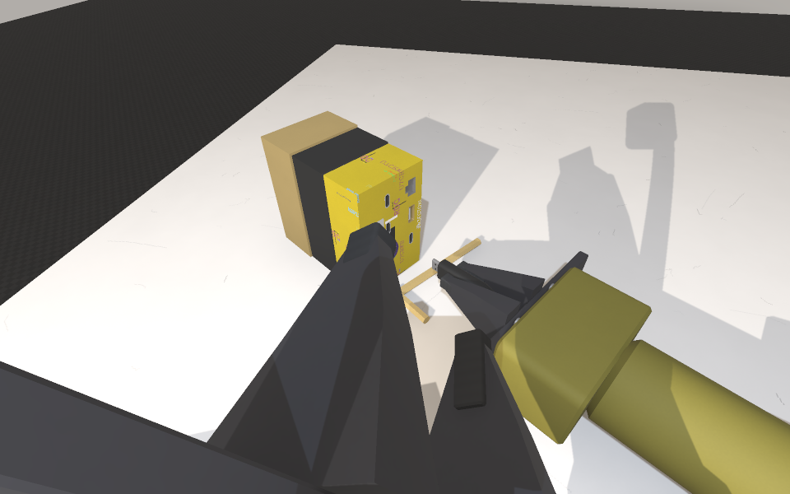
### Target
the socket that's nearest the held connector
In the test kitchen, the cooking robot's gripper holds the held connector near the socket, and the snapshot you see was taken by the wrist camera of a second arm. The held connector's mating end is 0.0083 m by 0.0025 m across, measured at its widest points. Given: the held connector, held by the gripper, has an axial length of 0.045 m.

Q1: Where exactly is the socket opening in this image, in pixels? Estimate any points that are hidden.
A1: (411, 238)

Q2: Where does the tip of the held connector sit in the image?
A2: (433, 263)

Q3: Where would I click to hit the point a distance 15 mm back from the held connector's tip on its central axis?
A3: (450, 274)

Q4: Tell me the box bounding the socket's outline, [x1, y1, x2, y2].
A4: [409, 233, 412, 243]

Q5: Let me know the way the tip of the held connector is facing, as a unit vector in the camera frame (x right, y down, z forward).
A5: [-0.69, -0.44, 0.57]

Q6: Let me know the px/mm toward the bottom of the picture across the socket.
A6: 1.5

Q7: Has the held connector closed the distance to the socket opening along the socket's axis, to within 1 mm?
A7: no

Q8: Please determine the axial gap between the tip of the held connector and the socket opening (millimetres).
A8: 26.4 mm

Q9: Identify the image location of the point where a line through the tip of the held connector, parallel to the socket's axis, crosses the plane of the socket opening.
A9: (403, 244)

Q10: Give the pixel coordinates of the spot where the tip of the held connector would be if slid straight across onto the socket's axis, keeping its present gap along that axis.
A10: (440, 256)

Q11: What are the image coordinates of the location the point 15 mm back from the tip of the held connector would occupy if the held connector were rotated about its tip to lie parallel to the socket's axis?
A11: (451, 275)

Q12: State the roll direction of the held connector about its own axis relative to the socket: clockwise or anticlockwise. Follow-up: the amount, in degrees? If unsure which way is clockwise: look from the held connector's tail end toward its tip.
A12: Unclear from this view: somewhere between 8 degrees clockwise and 29 degrees anticlockwise. I'd look again from closer, or from another side.

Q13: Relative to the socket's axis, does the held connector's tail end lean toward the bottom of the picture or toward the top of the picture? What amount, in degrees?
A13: up, 1 degree

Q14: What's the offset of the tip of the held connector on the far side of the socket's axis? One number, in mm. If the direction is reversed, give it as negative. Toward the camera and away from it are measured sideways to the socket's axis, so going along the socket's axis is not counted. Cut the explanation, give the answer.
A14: -3.4

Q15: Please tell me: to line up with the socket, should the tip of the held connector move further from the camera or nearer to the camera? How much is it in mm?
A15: further, 3.4 mm

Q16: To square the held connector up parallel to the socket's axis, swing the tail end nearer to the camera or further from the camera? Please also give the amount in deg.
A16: further, 3 degrees

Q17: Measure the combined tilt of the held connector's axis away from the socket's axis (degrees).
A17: 3 degrees
